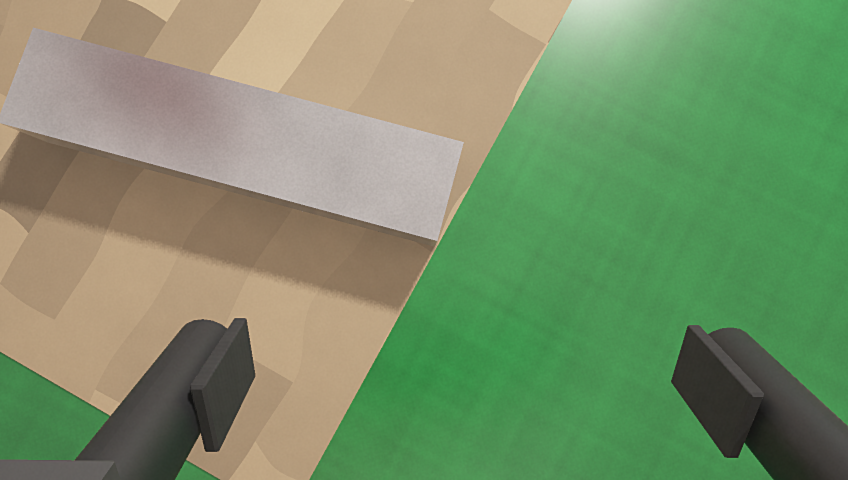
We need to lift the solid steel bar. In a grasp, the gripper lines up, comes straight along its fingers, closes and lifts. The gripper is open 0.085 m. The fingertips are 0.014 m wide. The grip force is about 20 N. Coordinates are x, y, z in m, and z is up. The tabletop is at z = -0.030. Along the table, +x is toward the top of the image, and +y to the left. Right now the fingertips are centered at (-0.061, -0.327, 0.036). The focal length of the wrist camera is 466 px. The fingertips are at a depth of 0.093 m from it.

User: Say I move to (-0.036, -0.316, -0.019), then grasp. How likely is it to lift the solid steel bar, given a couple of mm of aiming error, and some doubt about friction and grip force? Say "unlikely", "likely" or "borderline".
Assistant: unlikely

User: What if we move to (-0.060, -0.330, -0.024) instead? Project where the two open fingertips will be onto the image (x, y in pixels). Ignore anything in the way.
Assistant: (327, 322) and (585, 326)

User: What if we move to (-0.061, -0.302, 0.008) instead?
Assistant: (195, 333) and (524, 338)

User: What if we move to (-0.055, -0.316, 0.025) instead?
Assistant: (225, 315) and (603, 321)

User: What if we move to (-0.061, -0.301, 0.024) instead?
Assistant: (154, 340) and (533, 346)
